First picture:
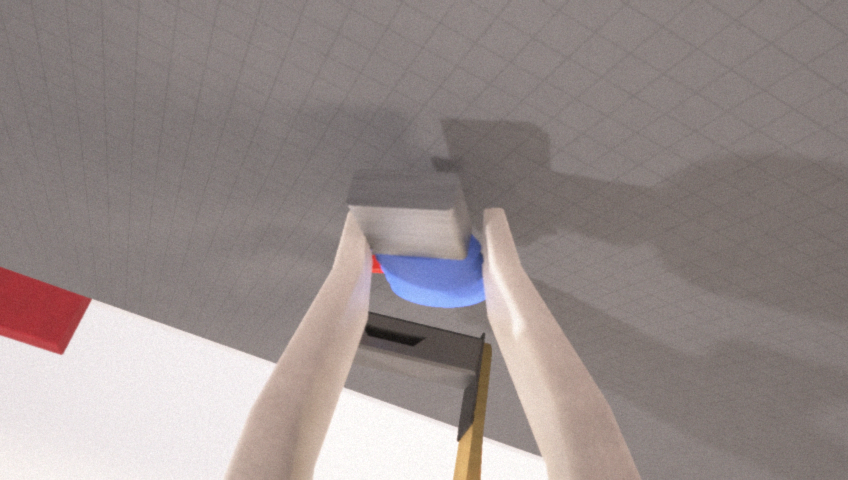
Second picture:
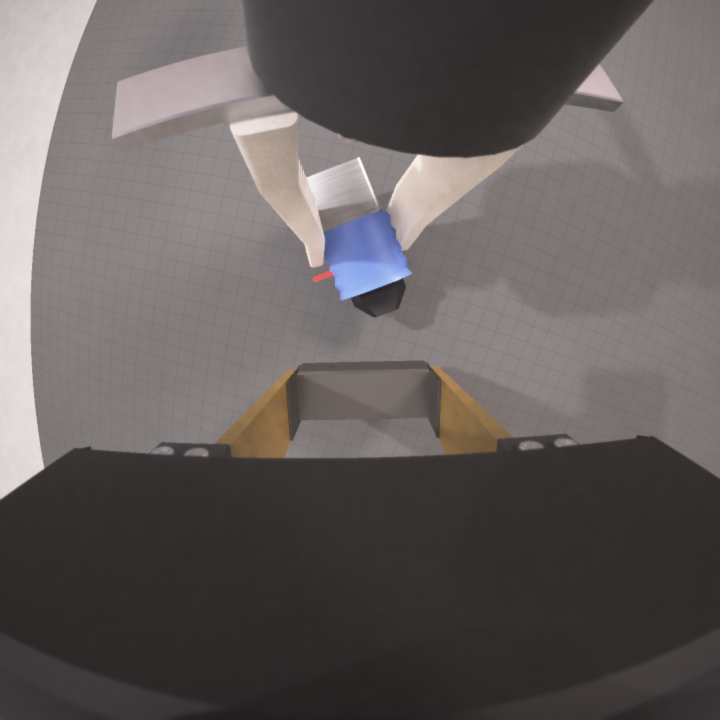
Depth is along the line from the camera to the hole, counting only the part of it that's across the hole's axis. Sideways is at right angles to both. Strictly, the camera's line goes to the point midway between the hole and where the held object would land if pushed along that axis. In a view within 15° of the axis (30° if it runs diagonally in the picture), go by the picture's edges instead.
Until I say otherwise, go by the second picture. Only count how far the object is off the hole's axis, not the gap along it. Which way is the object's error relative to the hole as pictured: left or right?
Right

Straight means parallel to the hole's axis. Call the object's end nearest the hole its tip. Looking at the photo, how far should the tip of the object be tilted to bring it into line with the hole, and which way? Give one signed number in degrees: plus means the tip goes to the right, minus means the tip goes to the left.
-20°

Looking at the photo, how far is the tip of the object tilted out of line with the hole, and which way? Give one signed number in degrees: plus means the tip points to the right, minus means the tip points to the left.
20°

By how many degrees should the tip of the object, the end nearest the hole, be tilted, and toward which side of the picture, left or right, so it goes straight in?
20° to the left

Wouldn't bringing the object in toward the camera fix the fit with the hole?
Yes
